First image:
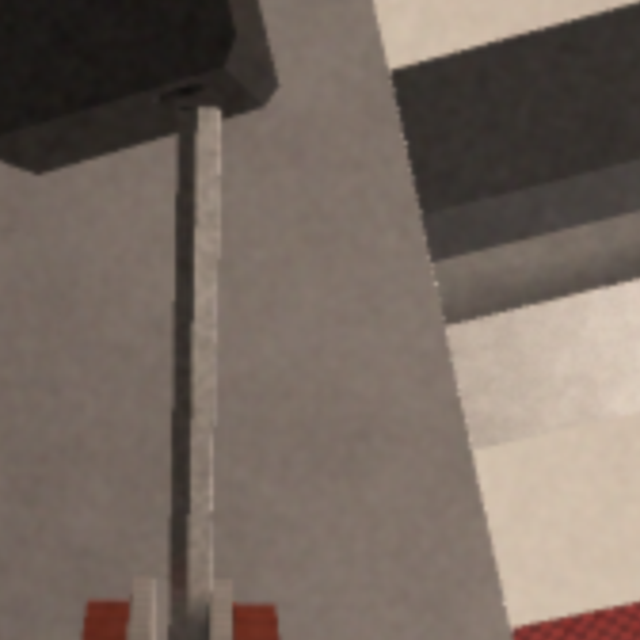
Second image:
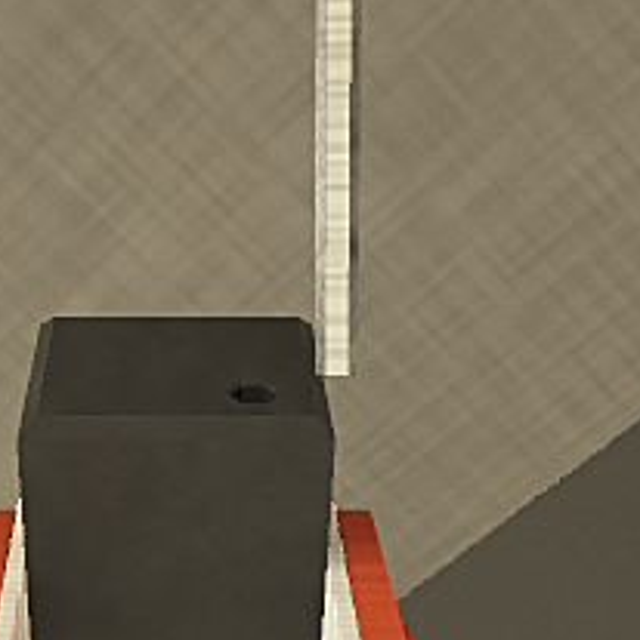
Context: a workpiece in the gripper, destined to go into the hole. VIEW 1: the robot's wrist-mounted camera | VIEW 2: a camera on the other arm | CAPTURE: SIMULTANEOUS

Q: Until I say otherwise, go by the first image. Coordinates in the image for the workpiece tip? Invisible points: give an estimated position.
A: (199, 108)

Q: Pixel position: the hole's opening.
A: (179, 93)

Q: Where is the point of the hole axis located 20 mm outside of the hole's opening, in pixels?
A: (245, 356)

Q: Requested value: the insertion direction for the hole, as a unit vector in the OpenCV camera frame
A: [-0.25, -0.96, -0.13]

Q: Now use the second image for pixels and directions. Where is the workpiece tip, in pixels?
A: (336, 375)

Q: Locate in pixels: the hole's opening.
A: (253, 392)

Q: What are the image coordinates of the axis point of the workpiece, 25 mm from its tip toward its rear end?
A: (338, 55)

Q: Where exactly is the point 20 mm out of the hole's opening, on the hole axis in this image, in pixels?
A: (261, 158)

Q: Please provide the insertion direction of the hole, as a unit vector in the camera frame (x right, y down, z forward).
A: [0.00, 0.85, 0.53]

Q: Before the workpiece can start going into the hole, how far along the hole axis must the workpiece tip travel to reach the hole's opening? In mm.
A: 2.5 mm

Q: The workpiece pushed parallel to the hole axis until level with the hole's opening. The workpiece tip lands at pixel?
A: (334, 402)

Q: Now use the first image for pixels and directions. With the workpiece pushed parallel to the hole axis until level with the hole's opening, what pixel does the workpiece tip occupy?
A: (190, 72)

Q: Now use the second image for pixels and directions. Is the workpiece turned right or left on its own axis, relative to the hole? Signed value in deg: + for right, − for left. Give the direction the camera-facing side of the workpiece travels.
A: -4

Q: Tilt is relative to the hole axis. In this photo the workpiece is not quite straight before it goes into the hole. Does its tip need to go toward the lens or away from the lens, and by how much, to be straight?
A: Away from the lens, 16°

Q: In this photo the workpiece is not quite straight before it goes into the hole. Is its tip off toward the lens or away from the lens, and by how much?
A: Toward the lens, 16°

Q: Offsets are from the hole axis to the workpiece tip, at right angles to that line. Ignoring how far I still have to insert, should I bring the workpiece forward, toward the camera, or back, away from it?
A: I should bring it back.

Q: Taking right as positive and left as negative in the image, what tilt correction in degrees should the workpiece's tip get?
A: -3°

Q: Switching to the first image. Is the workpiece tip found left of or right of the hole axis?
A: Right

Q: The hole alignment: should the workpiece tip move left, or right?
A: Left
